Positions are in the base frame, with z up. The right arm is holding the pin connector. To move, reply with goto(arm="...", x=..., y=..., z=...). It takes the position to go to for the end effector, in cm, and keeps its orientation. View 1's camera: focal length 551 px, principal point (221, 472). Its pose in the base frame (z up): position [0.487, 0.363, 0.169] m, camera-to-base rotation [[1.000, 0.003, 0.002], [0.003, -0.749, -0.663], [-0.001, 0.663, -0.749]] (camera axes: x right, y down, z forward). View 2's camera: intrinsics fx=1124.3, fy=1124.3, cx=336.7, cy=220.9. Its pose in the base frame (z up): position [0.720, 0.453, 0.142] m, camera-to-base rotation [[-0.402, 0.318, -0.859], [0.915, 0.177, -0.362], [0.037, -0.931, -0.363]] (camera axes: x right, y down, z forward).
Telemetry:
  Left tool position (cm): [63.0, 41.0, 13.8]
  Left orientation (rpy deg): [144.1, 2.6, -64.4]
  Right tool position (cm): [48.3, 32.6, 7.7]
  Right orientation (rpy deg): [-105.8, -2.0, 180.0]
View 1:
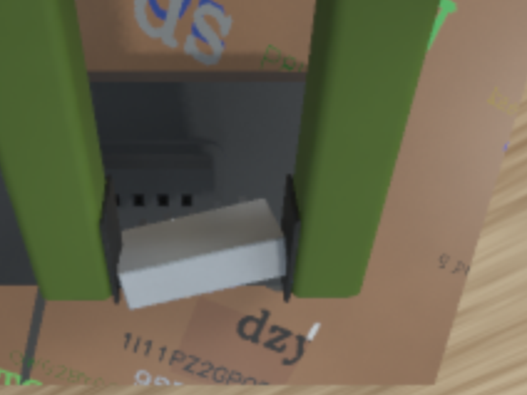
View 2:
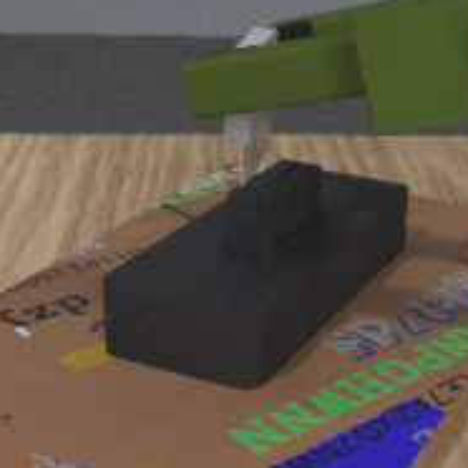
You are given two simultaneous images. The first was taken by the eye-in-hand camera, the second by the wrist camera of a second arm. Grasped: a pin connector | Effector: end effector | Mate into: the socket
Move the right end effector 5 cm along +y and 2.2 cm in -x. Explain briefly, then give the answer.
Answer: Now at [48.3, 32.6, 7.7]
Move by [-2.2, 5.0, 0.0]
x: 48.3 - 2.2 = 46.1
y: 32.6 + 5.0 = 37.6
z: 7.7 + 0.0 = 7.7
Answer: goto(arm="right", x=46.1, y=37.6, z=7.7)
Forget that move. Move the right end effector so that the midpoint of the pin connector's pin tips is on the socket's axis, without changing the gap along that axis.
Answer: goto(arm="right", x=47.1, y=32.6, z=7.7)
